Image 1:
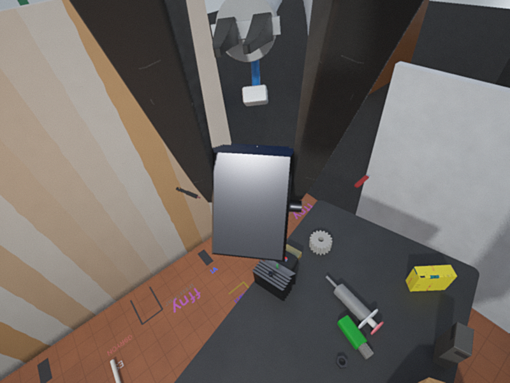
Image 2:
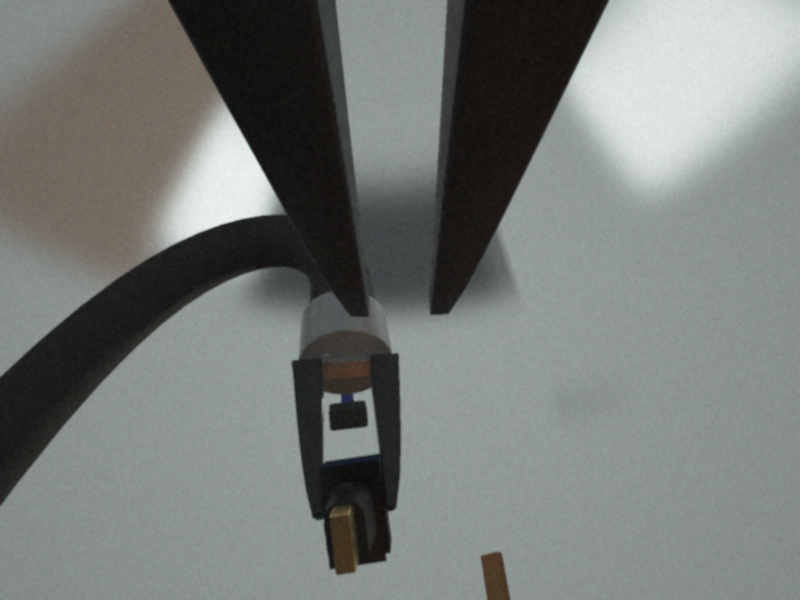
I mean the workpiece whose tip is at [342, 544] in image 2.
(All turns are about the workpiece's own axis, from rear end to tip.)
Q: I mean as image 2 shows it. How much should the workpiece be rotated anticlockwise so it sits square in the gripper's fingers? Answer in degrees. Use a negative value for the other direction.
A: -4
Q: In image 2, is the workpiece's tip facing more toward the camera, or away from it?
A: toward
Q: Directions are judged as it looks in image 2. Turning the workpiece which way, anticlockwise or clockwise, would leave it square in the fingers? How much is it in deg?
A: clockwise, 4°
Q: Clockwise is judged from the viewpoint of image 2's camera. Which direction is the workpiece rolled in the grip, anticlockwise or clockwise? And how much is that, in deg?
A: anticlockwise, 4°
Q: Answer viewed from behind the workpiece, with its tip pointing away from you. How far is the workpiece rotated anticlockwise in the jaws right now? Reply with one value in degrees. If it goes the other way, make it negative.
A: -4
